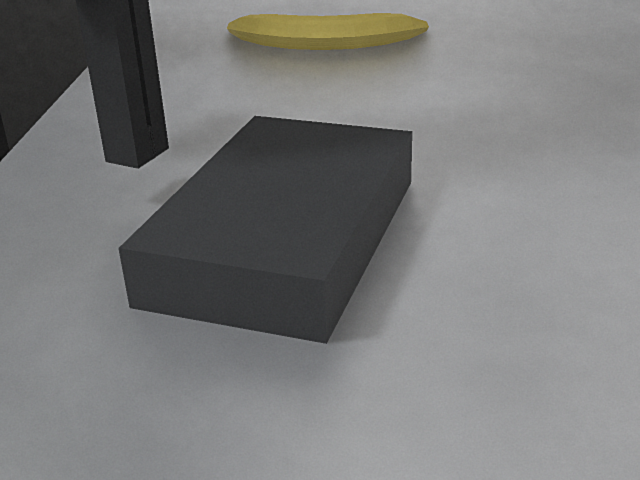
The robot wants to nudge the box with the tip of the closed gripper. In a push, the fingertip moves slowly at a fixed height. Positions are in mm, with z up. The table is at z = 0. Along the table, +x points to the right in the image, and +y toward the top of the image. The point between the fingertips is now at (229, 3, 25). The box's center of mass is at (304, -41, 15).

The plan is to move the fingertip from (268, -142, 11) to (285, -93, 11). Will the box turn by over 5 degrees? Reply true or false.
false
